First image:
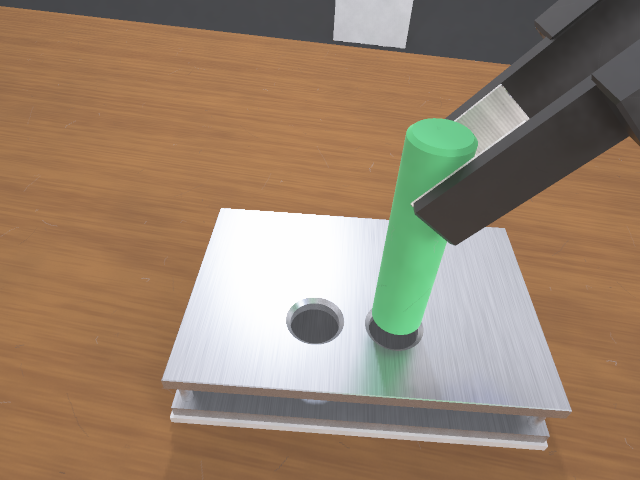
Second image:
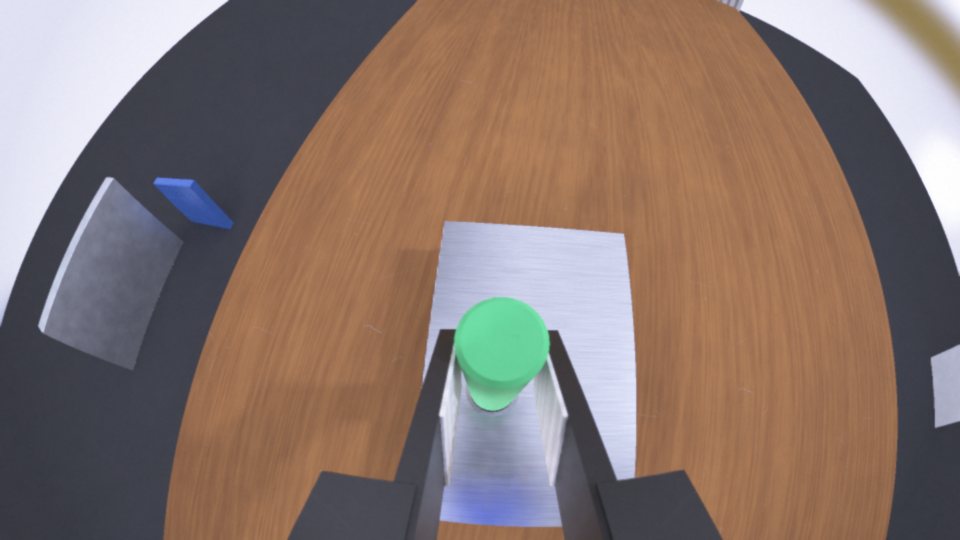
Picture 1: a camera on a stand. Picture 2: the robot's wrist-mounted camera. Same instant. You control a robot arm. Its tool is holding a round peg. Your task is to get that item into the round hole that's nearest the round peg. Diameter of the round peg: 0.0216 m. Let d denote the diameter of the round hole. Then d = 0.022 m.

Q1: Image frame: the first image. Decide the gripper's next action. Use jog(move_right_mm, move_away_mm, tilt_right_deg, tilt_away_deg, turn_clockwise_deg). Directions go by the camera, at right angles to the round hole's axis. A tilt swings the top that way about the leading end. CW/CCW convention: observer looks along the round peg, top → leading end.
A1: jog(0.1, 0.1, 0, 0, 0)
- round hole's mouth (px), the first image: (394, 325)
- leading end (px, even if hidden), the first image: (396, 316)
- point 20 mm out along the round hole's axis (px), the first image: (401, 296)
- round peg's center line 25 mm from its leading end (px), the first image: (406, 277)
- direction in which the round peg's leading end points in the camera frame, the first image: [-0.04, 0.73, 0.68]
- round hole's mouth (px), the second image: (492, 389)
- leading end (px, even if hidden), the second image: (492, 387)
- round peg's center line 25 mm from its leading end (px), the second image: (494, 380)
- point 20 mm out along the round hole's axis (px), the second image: (493, 384)
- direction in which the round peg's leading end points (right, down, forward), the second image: [0.01, 0.44, 0.90]
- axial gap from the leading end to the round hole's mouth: 6.8 mm
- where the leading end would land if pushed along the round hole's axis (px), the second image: (492, 389)
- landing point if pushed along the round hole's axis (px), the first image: (393, 325)
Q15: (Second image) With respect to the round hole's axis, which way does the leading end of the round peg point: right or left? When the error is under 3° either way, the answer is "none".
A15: none
